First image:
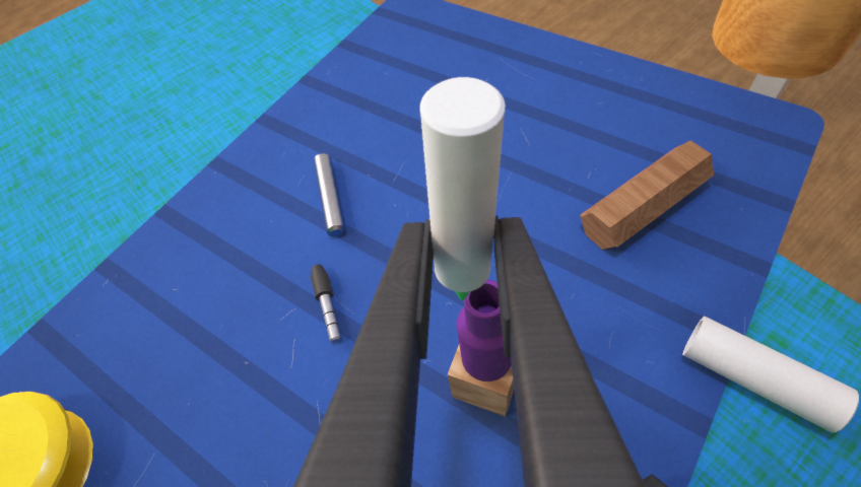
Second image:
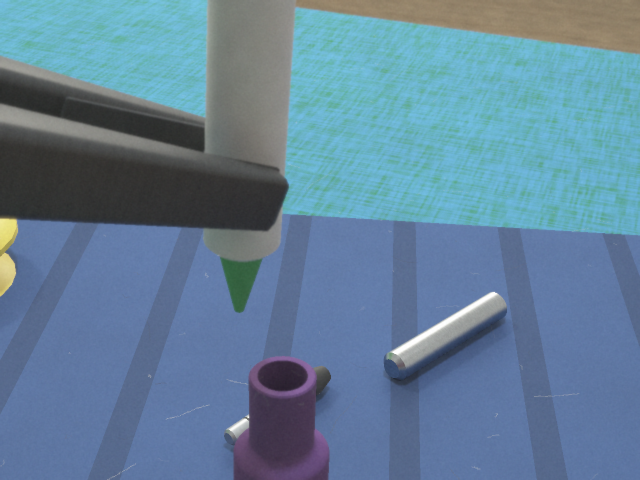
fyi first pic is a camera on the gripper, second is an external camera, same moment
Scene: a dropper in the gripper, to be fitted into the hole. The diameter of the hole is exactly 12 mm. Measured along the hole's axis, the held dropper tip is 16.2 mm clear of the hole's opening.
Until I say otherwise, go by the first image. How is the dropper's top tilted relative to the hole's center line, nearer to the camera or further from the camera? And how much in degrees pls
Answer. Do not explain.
further, 1 deg
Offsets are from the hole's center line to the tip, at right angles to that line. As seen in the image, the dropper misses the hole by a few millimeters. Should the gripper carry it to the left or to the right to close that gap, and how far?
To the right, 7.9 mm
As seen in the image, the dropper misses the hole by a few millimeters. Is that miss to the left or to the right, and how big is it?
To the left, 7.9 mm
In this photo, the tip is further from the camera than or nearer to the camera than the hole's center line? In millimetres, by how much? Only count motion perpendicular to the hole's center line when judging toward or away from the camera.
nearer, 7.3 mm
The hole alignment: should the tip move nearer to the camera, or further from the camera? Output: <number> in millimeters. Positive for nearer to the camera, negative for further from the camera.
-7.3
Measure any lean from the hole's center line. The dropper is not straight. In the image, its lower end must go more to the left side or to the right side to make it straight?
right
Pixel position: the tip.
[462, 297]
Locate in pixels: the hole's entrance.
[485, 298]
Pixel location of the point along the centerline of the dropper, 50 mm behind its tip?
[462, 204]
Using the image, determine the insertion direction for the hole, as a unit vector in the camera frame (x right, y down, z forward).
[0.10, 0.54, 0.84]
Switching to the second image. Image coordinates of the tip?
[239, 309]
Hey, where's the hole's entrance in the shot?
[282, 375]
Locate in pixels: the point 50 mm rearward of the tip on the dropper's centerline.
[247, 112]
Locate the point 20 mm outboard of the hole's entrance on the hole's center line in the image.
[283, 304]
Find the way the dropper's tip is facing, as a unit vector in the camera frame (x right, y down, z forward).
[-0.07, 0.84, 0.53]
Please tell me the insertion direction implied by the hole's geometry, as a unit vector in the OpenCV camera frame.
[-0.03, 0.86, 0.50]
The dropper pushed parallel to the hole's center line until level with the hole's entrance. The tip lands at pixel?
[239, 366]
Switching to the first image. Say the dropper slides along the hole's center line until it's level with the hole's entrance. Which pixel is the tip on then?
[464, 317]
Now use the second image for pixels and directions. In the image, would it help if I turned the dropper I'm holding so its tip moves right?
Yes
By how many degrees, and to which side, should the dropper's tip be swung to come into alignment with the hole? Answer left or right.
2 degrees, right
